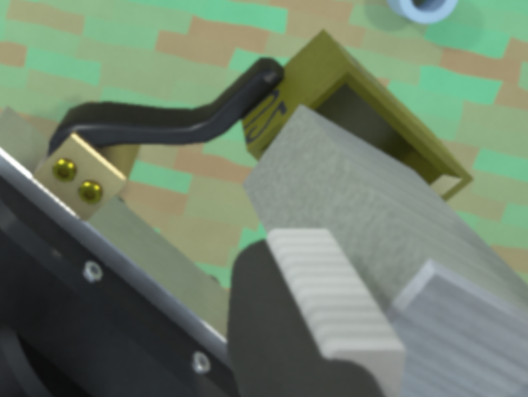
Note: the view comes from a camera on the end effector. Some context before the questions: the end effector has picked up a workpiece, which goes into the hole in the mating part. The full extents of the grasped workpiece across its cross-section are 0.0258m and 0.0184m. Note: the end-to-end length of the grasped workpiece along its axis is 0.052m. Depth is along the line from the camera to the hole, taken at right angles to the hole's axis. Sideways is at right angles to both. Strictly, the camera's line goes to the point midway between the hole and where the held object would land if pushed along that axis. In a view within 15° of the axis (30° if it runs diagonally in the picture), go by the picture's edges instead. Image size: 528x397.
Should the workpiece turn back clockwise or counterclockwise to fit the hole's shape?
clockwise
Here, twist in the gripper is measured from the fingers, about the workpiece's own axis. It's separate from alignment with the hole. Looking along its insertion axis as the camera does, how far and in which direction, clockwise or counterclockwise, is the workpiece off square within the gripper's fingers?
It's 30.8° clockwise off square in the fingers.
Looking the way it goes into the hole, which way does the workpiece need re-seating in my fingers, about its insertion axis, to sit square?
Counterclockwise
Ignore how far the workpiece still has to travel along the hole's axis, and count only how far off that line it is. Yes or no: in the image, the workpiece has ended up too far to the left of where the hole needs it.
Yes
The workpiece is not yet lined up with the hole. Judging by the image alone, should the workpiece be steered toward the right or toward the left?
Toward the right
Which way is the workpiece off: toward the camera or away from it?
Toward the camera, 4.1 mm.
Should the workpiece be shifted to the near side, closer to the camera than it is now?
No
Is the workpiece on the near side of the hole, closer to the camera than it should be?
Yes
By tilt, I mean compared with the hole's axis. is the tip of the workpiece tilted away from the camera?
no
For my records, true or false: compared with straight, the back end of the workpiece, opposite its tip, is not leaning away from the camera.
False
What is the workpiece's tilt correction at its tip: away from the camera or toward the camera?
The tip needs 6.7° away from the camera.
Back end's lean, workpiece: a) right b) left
a
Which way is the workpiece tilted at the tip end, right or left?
Left
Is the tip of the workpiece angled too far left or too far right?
Too far left
